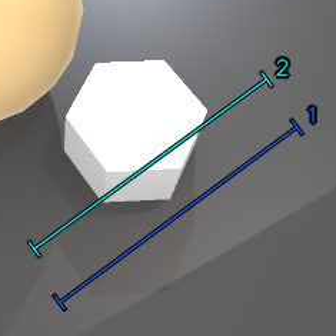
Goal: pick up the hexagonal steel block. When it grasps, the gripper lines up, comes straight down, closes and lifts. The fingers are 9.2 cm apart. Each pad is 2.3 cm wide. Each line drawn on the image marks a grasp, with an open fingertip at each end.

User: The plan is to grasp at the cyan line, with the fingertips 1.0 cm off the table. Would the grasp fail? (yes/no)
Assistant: no
